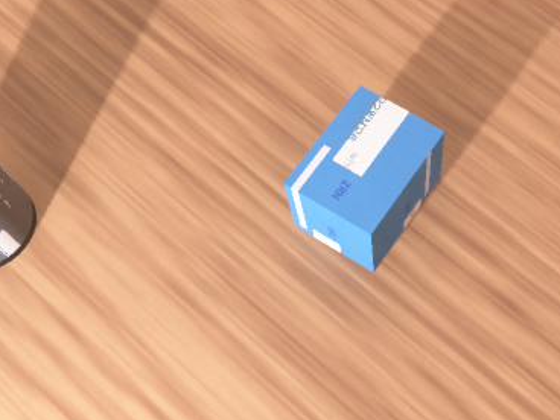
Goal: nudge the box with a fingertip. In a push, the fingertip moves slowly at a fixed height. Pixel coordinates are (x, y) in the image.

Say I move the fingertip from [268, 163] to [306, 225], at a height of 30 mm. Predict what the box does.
It slides, and turns counterclockwise by about 35° (seen from above).
